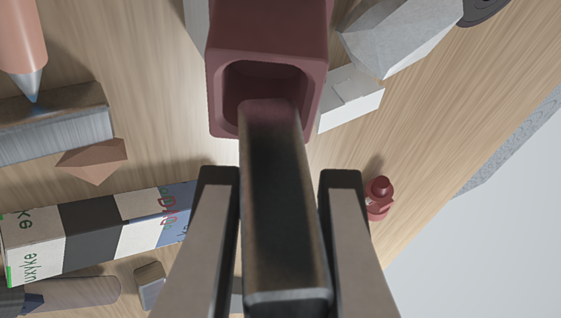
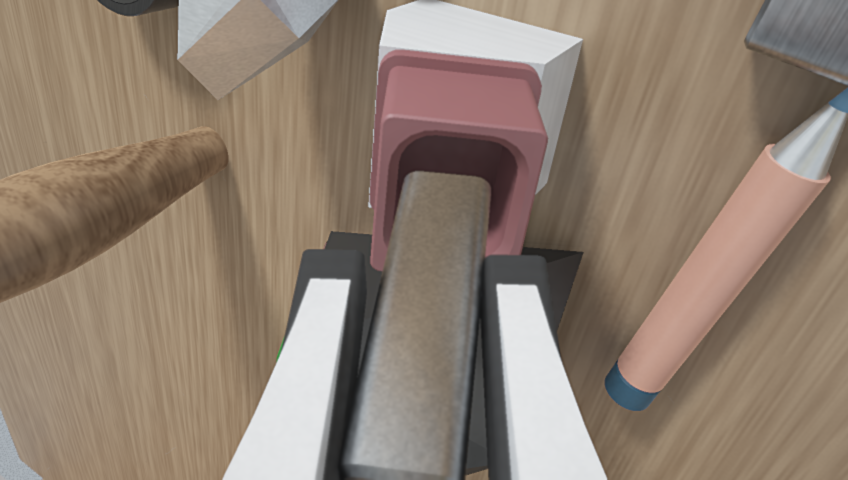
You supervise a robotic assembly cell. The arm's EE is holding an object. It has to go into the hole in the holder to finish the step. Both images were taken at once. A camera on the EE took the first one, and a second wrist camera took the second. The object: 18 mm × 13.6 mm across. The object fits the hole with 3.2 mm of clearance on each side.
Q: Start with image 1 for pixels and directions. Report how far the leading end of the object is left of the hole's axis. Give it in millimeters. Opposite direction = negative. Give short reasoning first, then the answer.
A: Tip at (267, 127), hole at (262, 104)
Gap along the axis ≈ 5.3 mm
Pushed straight in, it lands at (268, 110)
Its miss has a component of 6.3 px right
Scale that way ≈ 4.1 px/mm
Offset = 6.3 / 4.1 = 1.5 mm
So: -1.5

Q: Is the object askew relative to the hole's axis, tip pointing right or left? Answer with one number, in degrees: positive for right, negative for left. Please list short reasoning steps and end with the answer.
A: Tip at (267, 127)
30 mm back along its center line: (278, 229)
If it were straight, that would be at (260, 245)
The difference has a component of 16.0 px right
At about 5.17 px/mm, that's 16.0 / 5.17 = 3.1 mm
Its rear end leans asin(3.1 / 30) = 6° that way, so its tip points left
So: -6

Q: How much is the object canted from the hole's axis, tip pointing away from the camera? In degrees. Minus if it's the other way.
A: +12

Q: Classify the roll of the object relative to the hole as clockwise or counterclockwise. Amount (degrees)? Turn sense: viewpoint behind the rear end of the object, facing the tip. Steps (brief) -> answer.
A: Across its tip, its midline runs from (243, 128) to (292, 125)
Matched to the hole, that would run from (243, 126) to (291, 127)
So it's rolled about 5° counterclockwise
So: Counterclockwise, 5°

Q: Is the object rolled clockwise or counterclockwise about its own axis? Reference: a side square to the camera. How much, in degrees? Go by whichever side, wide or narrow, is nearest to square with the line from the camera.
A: Clockwise, 4°

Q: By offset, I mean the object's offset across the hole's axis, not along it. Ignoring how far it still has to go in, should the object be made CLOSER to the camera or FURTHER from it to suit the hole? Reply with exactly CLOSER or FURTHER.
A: CLOSER

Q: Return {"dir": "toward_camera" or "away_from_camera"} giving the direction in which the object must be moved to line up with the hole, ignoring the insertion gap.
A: {"dir": "toward_camera"}
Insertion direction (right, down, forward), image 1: [0.03, -0.83, 0.56]
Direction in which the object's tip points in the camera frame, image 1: [-0.09, -0.69, 0.71]
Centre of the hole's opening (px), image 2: (453, 206)
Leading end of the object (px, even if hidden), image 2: (446, 212)
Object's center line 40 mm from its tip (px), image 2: (410, 442)
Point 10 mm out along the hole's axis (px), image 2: (455, 240)
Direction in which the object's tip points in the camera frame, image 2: [0.13, -0.72, 0.68]
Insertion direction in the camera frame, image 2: [0.01, -0.57, 0.82]
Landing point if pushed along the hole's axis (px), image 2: (445, 195)

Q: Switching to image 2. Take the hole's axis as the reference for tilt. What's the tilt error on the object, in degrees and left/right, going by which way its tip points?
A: 8° right

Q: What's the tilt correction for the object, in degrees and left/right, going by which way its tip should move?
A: 8° left
